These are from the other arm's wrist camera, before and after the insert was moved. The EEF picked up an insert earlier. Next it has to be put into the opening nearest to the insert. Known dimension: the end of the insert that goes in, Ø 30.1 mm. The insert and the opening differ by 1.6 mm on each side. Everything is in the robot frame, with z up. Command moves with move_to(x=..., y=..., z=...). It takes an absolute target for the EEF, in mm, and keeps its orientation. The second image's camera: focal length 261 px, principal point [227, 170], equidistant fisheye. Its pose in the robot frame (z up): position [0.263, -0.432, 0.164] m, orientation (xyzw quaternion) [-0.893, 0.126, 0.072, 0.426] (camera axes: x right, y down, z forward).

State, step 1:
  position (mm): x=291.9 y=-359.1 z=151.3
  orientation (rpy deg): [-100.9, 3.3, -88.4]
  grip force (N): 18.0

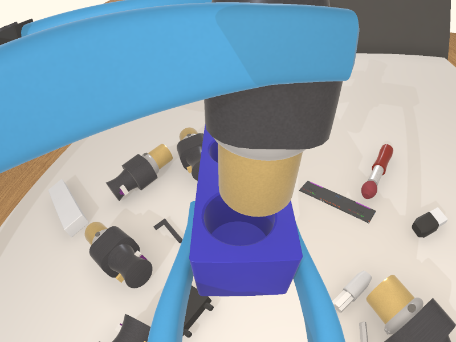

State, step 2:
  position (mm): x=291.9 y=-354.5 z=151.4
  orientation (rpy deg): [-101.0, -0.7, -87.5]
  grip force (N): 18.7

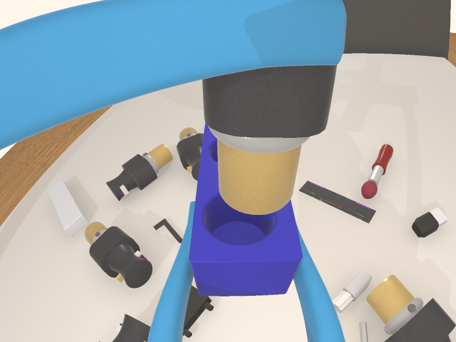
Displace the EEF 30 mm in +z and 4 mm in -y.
move_to(x=291.9, y=-358.5, z=181.4)
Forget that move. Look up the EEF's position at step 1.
x=291.9 y=-359.1 z=151.3
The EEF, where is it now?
x=291.9 y=-354.5 z=151.4
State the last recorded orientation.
[-101.0, -0.7, -87.5]
